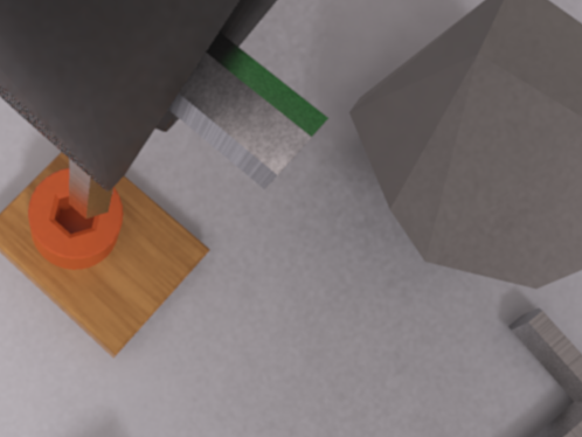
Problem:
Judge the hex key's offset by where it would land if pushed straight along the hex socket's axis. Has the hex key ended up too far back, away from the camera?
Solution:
No
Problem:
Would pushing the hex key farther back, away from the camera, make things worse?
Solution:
No
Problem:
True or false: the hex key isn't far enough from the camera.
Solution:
True
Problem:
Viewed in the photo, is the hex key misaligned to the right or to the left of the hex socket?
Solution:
Right
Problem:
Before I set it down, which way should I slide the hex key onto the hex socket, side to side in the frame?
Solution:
Left
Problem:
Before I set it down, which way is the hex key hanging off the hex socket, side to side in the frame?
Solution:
Right
